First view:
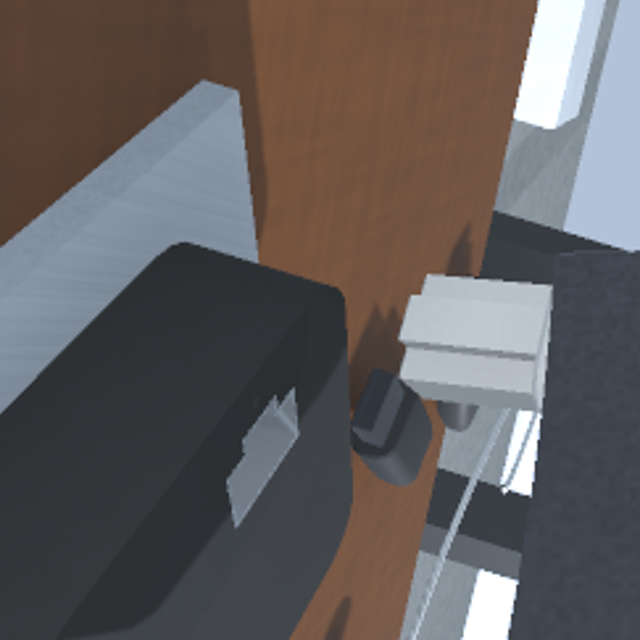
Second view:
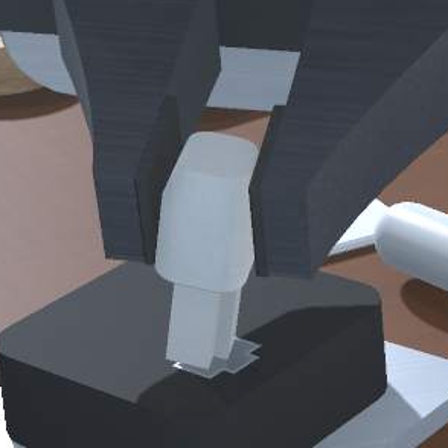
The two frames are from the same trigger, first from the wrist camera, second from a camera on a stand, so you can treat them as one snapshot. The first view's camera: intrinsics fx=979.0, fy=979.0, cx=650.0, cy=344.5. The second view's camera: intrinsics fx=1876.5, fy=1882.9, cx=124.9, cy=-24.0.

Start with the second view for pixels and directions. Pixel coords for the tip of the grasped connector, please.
(195, 342)
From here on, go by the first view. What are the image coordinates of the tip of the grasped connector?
(423, 336)
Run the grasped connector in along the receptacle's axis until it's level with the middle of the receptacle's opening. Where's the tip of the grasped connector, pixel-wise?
(325, 306)
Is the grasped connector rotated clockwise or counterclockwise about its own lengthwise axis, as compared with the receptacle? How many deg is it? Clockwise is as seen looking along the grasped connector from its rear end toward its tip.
Counterclockwise, 27.3 degrees
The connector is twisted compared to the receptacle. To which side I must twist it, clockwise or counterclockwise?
Clockwise
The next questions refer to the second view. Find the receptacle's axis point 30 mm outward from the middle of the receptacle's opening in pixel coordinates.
(199, 184)
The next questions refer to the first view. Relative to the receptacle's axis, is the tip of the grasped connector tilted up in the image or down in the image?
Down
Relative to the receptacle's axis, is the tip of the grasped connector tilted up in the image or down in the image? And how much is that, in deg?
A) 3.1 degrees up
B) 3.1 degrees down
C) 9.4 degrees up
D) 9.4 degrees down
D
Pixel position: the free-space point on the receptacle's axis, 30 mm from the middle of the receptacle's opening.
(544, 544)
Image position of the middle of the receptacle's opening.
(265, 456)
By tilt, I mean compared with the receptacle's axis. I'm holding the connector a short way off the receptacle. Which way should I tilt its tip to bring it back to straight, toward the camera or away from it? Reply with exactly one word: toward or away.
toward
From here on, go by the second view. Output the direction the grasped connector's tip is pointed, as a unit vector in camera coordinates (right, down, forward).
[-0.08, 0.89, 0.44]
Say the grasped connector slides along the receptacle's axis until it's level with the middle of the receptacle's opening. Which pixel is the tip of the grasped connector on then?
(202, 407)
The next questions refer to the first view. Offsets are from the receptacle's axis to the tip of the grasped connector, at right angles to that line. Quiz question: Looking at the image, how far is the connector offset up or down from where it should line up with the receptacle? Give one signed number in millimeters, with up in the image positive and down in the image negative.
+17 mm
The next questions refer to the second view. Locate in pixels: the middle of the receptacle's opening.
(217, 355)
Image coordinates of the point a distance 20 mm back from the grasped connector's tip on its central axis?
(209, 233)
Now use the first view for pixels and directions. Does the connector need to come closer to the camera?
Yes.
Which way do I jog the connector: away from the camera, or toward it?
toward
